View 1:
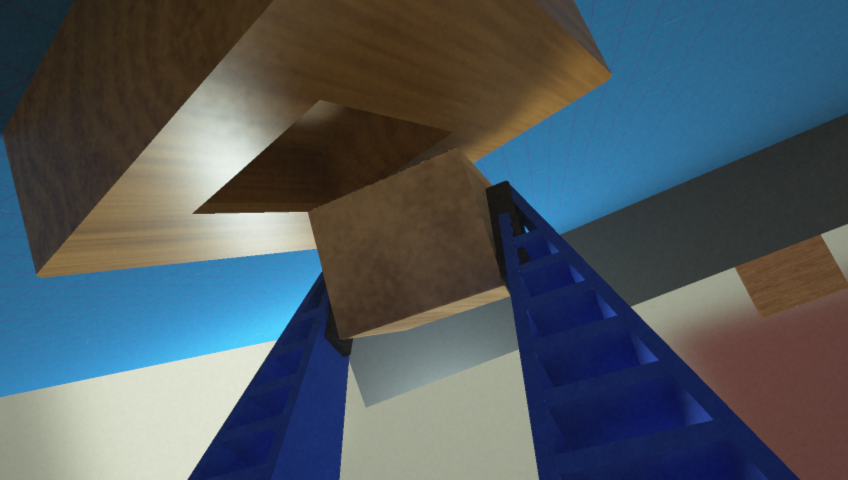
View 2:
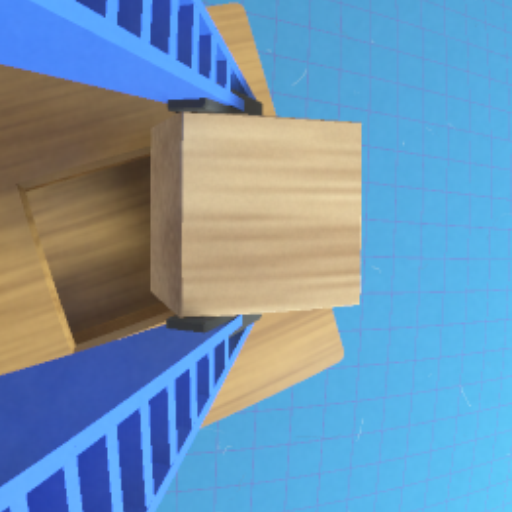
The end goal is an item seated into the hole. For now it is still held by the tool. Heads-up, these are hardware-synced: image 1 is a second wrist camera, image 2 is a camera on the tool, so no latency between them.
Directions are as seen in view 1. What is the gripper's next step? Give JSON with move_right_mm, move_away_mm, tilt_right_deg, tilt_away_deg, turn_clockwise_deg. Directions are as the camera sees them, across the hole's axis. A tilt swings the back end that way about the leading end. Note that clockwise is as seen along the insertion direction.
{"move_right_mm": -18.1, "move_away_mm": -23.4, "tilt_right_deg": 5, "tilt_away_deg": 2, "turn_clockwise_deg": -17}

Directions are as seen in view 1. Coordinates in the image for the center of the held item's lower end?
(410, 197)

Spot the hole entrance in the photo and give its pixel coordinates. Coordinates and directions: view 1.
(330, 170)

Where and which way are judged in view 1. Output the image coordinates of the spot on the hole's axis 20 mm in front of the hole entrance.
(356, 241)

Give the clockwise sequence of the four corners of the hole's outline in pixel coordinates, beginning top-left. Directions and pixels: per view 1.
(203, 210), (321, 107), (444, 135), (335, 208)

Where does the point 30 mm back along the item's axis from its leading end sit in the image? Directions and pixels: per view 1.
(438, 291)

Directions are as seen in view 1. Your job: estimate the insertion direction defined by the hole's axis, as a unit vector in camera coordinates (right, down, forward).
[-0.37, -0.91, 0.18]

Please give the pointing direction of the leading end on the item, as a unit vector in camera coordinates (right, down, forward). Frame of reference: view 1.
[-0.29, -0.93, 0.22]

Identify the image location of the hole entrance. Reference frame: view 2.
(126, 244)

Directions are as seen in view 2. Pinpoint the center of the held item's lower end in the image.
(227, 209)

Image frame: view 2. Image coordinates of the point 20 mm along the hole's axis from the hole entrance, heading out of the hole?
(142, 245)

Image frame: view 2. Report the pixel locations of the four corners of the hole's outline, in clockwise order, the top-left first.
(25, 188), (176, 145), (221, 293), (76, 346)

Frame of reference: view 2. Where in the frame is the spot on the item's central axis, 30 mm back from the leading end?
(267, 214)

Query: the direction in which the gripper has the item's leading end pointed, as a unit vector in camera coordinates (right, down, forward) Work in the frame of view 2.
[-0.38, 0.03, 0.92]

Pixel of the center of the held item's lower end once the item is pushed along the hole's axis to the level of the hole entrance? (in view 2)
(217, 210)

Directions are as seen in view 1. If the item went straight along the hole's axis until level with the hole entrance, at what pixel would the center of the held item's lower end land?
(400, 174)

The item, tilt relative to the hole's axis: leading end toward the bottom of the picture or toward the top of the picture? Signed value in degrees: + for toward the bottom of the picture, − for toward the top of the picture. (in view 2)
-4
